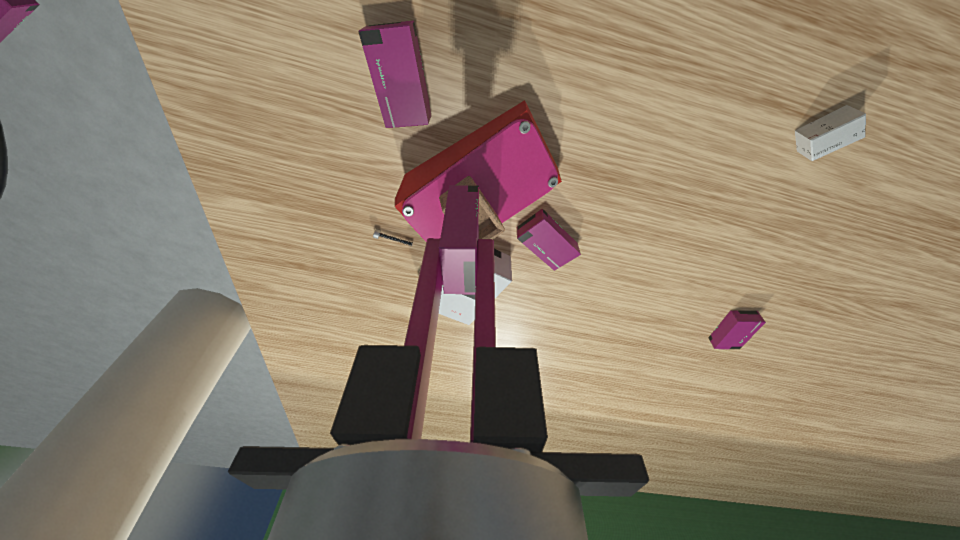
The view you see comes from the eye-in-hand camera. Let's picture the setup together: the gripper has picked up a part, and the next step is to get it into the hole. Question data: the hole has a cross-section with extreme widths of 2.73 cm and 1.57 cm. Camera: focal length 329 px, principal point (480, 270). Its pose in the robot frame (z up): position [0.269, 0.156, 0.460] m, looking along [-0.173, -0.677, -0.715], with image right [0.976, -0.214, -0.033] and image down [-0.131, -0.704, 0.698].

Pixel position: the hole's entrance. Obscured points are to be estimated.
(475, 221)
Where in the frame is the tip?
(464, 207)
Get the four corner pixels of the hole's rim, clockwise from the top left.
(450, 211), (473, 195), (498, 230), (476, 244)
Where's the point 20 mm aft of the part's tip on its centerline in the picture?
(462, 231)
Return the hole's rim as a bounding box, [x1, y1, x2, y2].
[450, 195, 498, 244]
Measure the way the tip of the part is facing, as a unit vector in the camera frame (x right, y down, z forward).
[0.02, -0.68, 0.73]
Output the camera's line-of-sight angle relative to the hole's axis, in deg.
29°
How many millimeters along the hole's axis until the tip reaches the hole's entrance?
16.8 mm
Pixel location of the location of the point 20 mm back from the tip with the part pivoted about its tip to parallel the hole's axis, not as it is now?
(472, 226)
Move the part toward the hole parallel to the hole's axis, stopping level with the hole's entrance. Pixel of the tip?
(459, 194)
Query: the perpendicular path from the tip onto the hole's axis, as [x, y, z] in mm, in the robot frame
[4.3, -18.2, 0.6]
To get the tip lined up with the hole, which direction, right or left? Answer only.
right
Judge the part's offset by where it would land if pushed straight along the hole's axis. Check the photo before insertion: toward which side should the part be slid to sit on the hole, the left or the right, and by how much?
The right, 2.5 mm
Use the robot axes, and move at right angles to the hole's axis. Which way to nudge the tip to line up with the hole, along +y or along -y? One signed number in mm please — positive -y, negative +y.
+18.2
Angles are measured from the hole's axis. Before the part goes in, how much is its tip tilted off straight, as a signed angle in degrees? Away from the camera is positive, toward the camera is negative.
-3°
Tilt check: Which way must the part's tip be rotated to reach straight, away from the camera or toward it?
The tip must be rotated 3° away from the camera.
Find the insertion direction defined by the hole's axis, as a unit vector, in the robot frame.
[-0.26, -0.09, -0.96]
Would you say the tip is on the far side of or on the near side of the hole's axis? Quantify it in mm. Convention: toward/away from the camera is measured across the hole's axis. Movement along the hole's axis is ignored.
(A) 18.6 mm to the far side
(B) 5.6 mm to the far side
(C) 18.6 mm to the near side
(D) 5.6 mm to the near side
C
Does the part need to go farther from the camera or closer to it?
Farther from the camera, by 18.6 mm.
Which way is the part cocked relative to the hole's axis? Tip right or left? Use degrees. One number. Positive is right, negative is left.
+14
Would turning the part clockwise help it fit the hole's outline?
No.
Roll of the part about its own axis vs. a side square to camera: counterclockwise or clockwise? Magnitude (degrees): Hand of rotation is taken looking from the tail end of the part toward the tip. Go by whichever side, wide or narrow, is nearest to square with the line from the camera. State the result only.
counterclockwise, 6°
